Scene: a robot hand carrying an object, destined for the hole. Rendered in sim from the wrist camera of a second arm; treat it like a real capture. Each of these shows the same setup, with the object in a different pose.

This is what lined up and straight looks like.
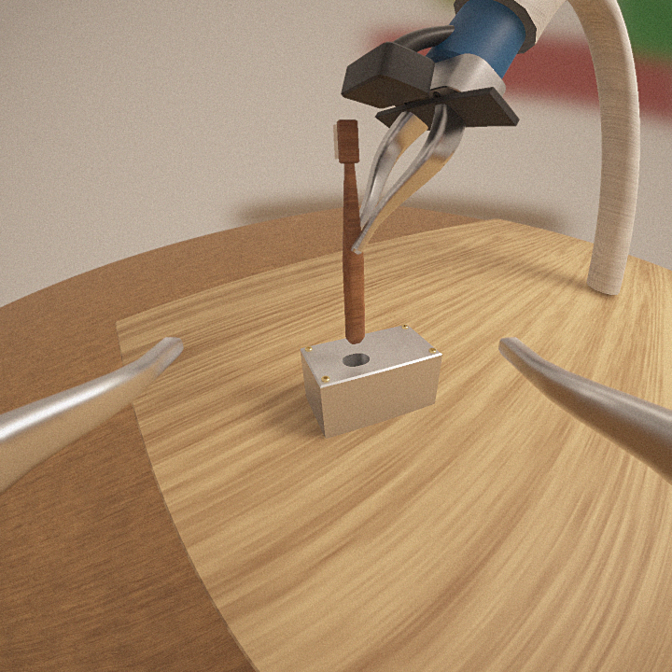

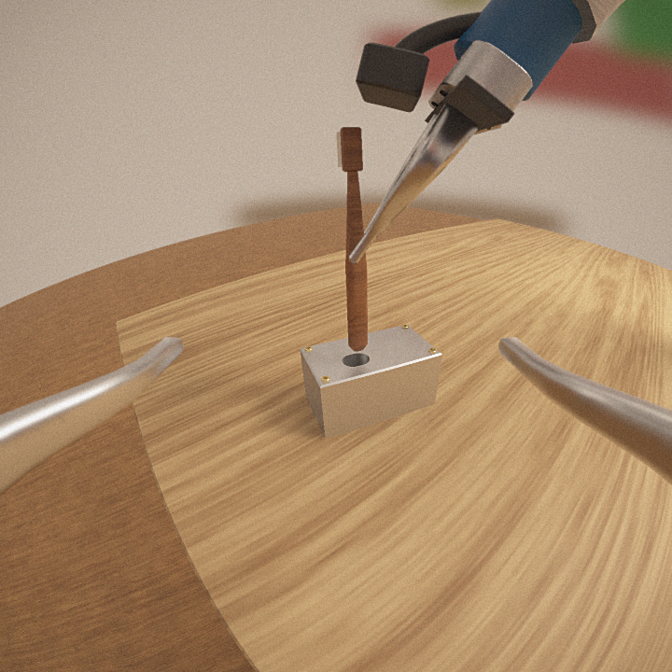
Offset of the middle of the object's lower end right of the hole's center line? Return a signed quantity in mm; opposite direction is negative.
2
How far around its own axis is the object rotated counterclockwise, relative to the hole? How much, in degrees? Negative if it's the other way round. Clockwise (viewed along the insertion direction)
0
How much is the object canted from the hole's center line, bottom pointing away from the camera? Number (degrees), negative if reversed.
0
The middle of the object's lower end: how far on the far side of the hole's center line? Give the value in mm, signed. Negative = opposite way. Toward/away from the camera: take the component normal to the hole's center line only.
-2
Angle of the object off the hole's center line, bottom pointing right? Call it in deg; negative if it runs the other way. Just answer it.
0
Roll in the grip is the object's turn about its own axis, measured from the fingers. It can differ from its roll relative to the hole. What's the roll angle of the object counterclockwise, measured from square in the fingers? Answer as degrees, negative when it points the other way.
28
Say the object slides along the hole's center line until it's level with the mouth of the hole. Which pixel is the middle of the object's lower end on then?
(358, 361)
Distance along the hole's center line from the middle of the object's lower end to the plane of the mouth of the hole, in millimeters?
10 mm

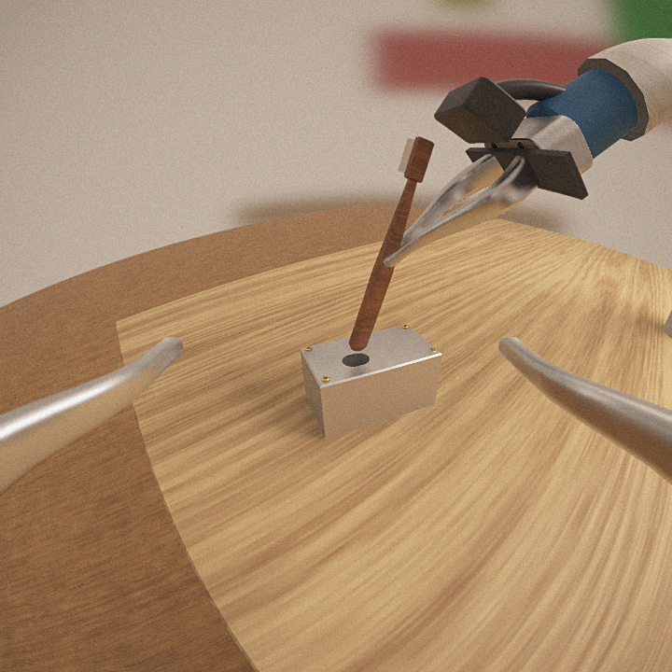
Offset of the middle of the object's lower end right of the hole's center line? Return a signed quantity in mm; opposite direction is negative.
0
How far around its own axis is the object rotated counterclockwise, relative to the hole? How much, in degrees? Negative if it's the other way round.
3
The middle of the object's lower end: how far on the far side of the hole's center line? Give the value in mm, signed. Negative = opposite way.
-2
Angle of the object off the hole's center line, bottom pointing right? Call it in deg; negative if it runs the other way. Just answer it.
-18
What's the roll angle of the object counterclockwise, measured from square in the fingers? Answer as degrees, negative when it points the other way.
22
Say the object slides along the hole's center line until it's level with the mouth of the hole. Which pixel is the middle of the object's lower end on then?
(356, 360)
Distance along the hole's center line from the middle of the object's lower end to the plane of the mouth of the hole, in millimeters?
10 mm

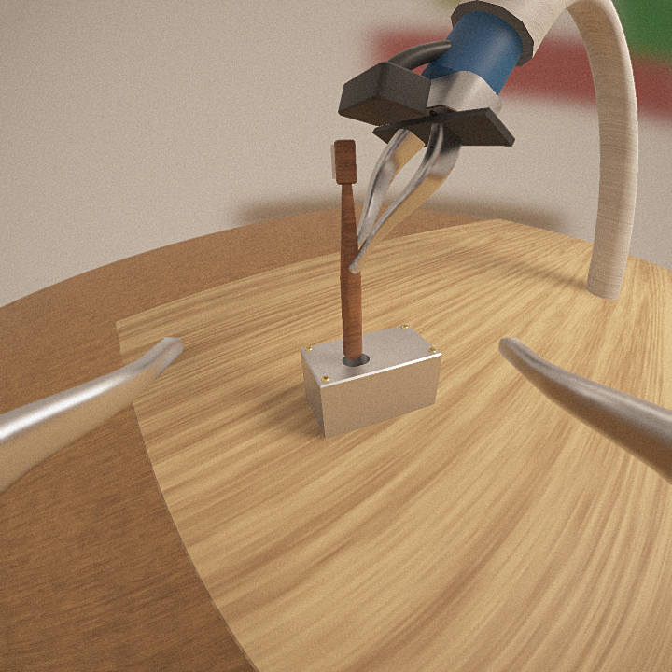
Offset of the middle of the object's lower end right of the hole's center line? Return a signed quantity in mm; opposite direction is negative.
-2
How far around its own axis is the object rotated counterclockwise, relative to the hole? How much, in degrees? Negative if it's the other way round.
0
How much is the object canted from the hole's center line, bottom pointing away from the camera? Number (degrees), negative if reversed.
0
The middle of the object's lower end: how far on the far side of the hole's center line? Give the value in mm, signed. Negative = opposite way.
-1
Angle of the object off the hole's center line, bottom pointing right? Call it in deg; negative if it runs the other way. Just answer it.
0
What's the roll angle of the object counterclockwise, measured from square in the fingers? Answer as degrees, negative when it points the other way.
0
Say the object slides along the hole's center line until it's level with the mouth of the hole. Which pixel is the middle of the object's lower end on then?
(353, 360)
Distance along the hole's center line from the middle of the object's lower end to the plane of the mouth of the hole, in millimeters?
3 mm

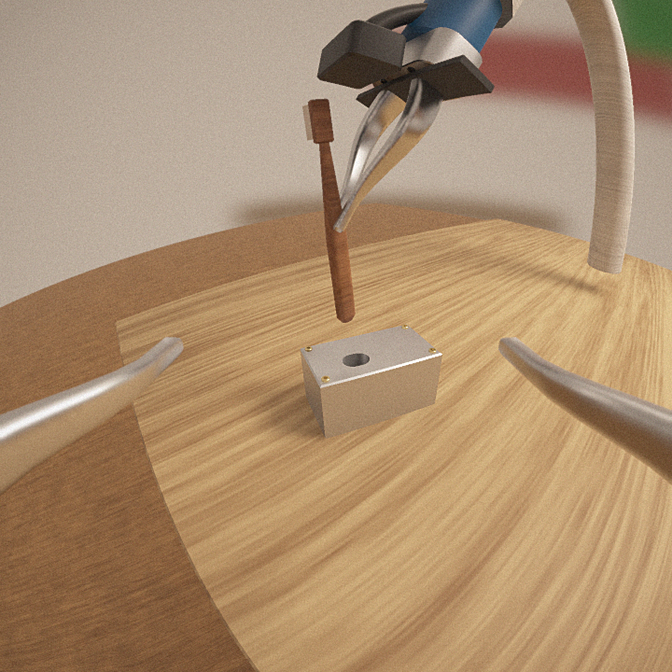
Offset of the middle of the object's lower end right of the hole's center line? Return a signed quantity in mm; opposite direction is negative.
-6
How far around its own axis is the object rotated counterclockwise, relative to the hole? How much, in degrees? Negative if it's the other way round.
11
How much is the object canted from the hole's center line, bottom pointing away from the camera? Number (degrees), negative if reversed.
4
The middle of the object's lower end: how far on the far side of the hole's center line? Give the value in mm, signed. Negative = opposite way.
7
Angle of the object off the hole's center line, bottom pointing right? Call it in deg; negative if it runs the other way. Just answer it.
4
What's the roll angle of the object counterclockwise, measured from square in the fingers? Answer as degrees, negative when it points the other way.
11
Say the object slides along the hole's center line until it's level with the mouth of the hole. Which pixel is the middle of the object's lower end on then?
(348, 354)
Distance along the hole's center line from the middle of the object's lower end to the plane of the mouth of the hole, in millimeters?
28 mm
